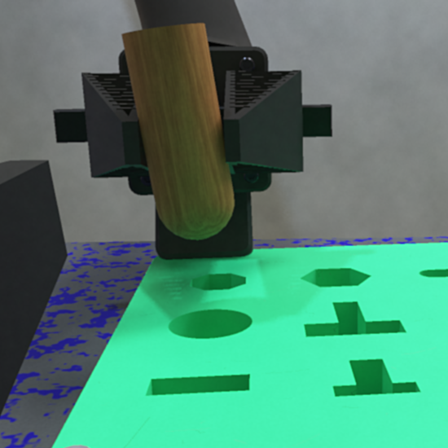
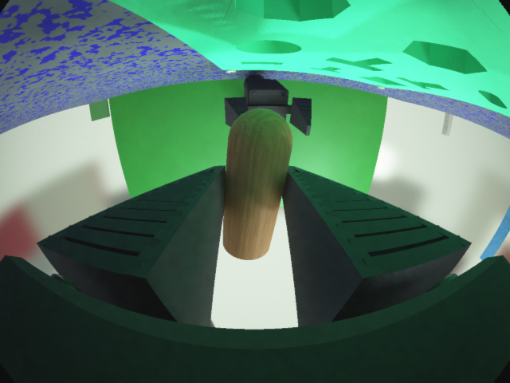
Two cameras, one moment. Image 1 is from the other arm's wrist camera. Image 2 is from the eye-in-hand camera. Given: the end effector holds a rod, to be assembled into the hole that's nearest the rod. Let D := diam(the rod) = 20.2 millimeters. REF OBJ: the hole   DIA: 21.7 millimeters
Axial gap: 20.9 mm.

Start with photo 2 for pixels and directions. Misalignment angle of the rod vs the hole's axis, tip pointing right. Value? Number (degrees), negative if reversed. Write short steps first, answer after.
Tip at (264,109)
50 mm back along its center line: (247,236)
If it were straight, that would be at (261,237)
The difference has a component of 14.7 px left
At about 2.41 px/mm, that's 14.7 / 2.41 = 6.1 mm
Its tail end leans asin(6.1 / 50) = 7° that way, so its tip points right
Final answer: 7
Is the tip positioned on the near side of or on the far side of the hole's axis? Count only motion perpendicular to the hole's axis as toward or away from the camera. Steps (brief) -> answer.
Photo 2: tip at (264,109), hole at (268,48)
Photo 1: tip at (202,237), hole at (210,323)
Let g be the gap along the axis, d the offset away from photo 2's camera, and s the offset to the right in photo 2
s ≈ -1.0 mm
In photo 2 it looks 18.4 mm out along the axis: 0.97 g + 0.22 d = 18.4
In photo 1 it looks 22.6 mm out along the axis: 0.94 g - 0.35 d = 22.6
Solving: g = 20.9 mm, d = -8.5 mm
Final answer: Near side
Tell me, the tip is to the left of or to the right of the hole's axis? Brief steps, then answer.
Tip at (264,109), hole at (268,48)
Gap along the axis ≈ 20.9 mm
Pushed straight in, it lands at (265,41)
Its miss has a component of 3.3 px left
Scale that way ≈ 3.26 px/mm
Offset = 3.3 / 3.26 = 1.0 mm
Final answer: Left
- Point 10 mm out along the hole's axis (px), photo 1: (208,286)
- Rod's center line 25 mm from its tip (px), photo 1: (184,143)
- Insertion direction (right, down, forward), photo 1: [0.01, 0.97, 0.25]
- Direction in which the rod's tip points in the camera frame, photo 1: [0.13, 0.96, 0.26]
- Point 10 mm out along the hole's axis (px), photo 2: (268,75)
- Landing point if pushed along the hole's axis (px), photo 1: (206,312)
